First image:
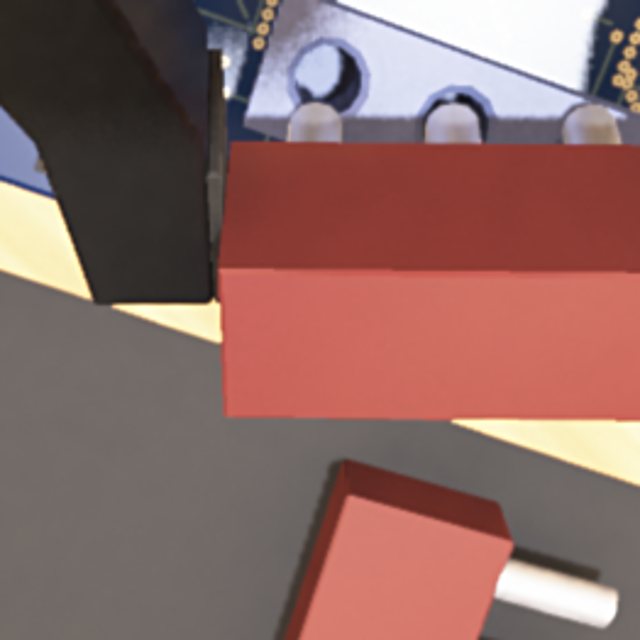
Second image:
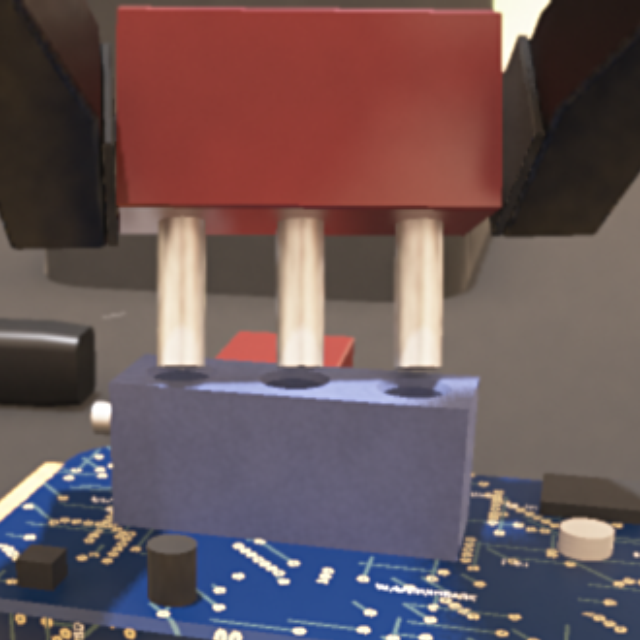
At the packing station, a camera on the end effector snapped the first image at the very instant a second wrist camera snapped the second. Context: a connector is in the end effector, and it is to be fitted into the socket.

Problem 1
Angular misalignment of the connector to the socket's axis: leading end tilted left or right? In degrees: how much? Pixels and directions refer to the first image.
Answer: Right, 1°
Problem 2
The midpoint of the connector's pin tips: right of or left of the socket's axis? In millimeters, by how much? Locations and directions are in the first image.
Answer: Left, 0.5 mm
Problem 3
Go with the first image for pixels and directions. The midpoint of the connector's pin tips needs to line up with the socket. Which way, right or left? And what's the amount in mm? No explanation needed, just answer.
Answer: Right, 0.5 mm
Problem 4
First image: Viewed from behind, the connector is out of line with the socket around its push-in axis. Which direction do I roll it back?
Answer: Clockwise
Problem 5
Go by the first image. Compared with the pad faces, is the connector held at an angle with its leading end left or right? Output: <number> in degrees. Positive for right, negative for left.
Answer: 2
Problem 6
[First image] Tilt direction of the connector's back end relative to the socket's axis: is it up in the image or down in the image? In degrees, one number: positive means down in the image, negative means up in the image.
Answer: 21
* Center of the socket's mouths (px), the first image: [456, 128]
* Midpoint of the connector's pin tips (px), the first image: [451, 129]
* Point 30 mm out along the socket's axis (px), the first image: [495, 179]
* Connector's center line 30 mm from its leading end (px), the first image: [470, 323]
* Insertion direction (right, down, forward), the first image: [0.01, -0.42, 0.91]
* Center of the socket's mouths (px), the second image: [294, 379]
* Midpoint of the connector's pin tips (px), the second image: [299, 367]
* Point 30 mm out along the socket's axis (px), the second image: [302, 66]
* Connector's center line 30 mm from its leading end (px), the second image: [301, 68]
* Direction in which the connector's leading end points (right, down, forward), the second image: [0.00, 1.00, 0.03]
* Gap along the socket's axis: 1.3 mm
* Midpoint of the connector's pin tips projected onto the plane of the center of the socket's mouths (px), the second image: [299, 379]
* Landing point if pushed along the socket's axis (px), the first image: [450, 127]
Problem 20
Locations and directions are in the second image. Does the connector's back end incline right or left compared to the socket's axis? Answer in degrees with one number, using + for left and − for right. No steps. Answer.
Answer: 1
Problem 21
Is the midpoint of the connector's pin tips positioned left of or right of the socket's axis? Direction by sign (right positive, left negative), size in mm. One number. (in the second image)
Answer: 0.5
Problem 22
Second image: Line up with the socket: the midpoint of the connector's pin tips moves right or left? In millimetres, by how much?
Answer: Left, 0.5 mm
